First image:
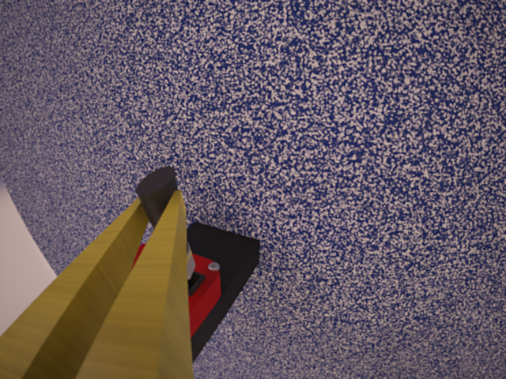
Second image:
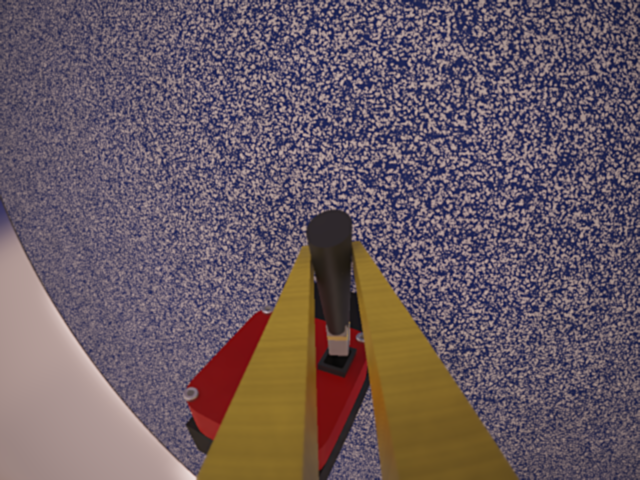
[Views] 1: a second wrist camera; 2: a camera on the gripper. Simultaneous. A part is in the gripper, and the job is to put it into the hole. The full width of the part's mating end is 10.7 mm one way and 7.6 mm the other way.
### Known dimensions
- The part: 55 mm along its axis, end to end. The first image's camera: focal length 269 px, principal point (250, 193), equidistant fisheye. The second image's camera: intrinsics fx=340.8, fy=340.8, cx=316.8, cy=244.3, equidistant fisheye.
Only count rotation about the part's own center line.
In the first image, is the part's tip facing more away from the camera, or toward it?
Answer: away
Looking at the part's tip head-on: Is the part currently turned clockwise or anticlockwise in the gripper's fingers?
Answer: anticlockwise
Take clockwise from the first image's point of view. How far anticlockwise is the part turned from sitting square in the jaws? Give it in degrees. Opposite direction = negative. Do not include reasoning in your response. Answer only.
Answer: -9
